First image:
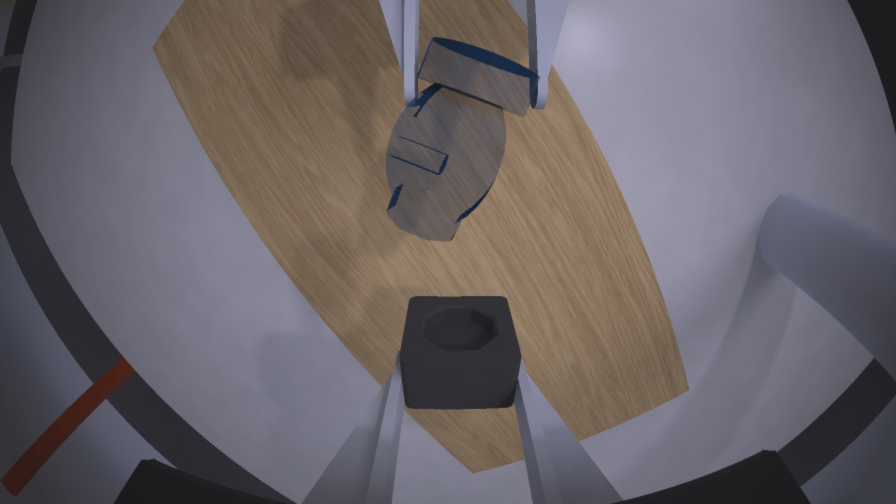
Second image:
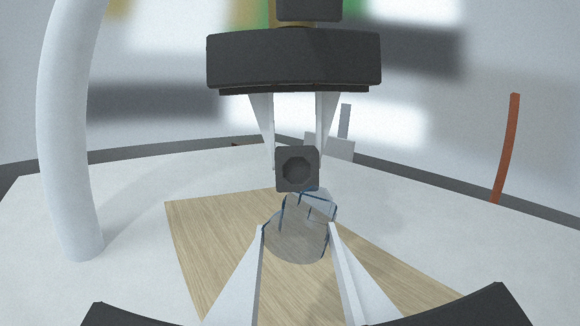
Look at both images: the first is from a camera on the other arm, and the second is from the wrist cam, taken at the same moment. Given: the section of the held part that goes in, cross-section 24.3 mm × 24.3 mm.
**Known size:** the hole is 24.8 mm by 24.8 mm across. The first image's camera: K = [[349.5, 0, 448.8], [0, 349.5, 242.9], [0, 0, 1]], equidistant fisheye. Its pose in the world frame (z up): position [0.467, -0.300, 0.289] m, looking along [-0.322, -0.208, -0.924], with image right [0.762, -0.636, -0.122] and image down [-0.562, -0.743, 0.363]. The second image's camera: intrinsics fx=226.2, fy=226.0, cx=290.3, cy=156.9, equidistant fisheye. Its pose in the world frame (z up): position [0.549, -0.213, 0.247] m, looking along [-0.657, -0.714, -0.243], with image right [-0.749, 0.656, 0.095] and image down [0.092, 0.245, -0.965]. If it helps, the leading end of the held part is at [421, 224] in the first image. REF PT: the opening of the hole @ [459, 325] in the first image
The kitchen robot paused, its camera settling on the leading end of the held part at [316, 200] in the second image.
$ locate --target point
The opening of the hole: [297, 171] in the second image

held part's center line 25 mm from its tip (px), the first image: [446, 157]
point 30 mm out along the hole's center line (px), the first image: [460, 249]
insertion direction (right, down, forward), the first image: [0.00, 0.91, 0.41]
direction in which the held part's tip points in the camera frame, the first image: [-0.35, 0.86, 0.37]
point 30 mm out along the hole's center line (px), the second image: [299, 181]
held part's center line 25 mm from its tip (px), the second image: [308, 214]
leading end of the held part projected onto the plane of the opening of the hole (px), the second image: [312, 186]
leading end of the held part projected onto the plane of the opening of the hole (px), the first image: [424, 302]

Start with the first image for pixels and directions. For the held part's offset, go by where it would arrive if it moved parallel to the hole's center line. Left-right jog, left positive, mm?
-12.9 mm

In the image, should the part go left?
No

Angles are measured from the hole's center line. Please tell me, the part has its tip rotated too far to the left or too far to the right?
Too far to the left.

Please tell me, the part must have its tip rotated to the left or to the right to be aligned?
To the right.

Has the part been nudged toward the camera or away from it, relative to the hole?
Away from it

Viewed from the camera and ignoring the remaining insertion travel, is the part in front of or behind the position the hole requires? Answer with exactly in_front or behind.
behind

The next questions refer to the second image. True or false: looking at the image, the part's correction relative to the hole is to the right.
False
